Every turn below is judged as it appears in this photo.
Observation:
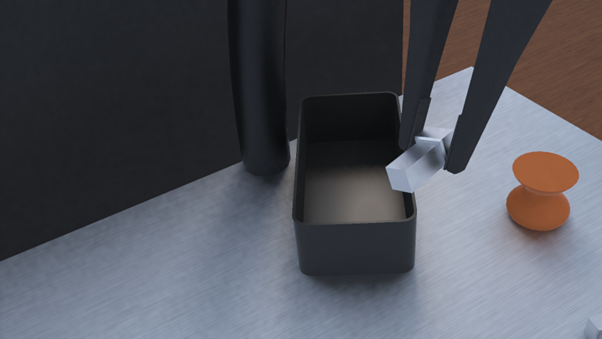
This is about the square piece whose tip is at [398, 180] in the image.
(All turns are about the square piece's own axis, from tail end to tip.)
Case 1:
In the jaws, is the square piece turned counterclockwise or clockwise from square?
counterclockwise

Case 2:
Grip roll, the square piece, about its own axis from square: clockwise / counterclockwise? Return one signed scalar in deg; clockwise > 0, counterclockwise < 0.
-20
